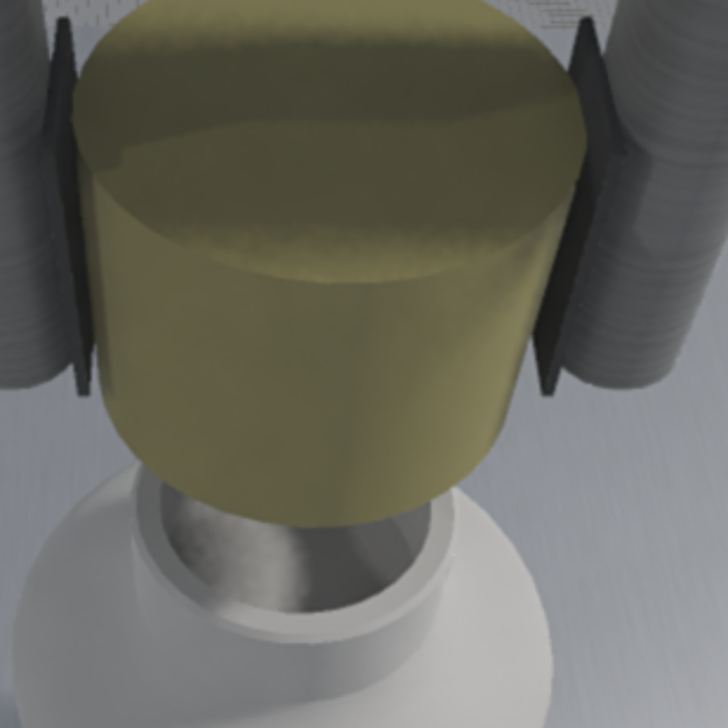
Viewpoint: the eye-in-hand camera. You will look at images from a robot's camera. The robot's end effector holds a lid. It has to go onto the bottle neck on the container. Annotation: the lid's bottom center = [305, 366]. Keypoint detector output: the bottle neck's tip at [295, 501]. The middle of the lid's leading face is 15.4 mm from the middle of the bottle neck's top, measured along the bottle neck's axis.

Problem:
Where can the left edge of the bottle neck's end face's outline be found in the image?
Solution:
[137, 487]

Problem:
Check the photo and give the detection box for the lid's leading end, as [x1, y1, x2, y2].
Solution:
[98, 229, 510, 528]

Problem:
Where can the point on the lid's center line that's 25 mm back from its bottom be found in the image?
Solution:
[325, 154]

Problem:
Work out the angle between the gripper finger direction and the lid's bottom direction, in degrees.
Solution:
1.5°

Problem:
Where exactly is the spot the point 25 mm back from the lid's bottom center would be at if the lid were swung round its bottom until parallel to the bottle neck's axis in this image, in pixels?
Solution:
[325, 154]

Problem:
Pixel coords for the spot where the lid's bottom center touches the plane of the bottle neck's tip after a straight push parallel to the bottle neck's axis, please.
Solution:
[295, 465]

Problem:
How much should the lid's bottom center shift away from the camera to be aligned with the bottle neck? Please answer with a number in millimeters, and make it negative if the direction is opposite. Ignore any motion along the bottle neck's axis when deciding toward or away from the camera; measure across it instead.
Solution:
-5.5

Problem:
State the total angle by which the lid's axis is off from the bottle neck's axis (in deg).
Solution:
0.0°
